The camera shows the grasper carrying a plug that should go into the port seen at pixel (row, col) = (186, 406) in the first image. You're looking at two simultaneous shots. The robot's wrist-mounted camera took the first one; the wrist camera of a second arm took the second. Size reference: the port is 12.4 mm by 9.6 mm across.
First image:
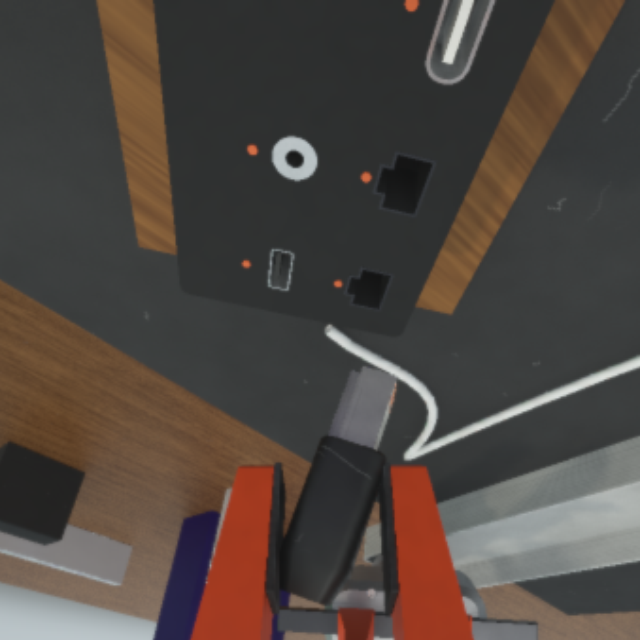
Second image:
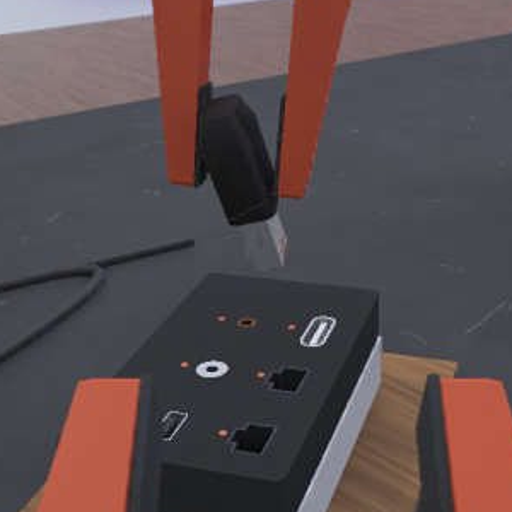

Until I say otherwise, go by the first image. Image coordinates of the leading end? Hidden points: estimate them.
[379, 382]

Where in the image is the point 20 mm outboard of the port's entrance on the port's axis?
[401, 252]

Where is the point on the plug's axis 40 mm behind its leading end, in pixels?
[309, 585]

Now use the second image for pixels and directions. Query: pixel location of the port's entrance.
[289, 379]

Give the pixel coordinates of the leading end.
[272, 256]

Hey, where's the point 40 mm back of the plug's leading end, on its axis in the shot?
[222, 115]

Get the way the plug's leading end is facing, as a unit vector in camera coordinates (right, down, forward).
[0.27, 0.73, 0.63]

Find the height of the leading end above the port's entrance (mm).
43.2 mm

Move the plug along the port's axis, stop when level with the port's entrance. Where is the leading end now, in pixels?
[277, 399]

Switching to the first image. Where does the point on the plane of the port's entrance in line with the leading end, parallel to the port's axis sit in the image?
[392, 229]

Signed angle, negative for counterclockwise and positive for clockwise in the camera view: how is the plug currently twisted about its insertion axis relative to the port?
-10.7°

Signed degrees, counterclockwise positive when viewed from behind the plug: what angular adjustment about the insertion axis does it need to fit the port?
-10.7

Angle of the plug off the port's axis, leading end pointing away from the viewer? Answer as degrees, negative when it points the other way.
-12.2

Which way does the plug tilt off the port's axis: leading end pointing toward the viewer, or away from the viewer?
toward

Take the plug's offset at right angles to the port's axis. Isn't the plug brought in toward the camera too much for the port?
No

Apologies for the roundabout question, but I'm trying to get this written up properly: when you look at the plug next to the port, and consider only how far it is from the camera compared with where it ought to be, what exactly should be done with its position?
Move it closer to the camera

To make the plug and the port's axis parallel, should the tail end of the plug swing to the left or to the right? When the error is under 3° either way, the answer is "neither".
right

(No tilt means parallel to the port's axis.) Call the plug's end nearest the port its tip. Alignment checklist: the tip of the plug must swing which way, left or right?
left

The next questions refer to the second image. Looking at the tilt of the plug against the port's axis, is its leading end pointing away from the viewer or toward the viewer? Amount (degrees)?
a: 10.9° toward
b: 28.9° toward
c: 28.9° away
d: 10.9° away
d

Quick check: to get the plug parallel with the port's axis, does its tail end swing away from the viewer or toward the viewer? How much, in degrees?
away, 10.9°
